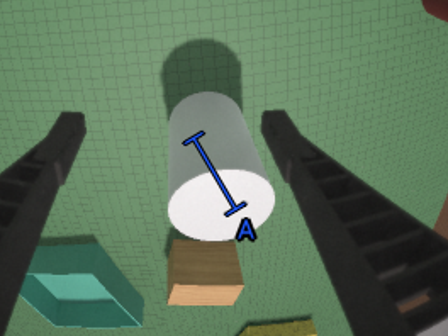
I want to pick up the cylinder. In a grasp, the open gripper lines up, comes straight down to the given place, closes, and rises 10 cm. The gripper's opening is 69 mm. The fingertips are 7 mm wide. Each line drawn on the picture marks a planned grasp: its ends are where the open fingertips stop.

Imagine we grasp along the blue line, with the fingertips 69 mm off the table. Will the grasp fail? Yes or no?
No
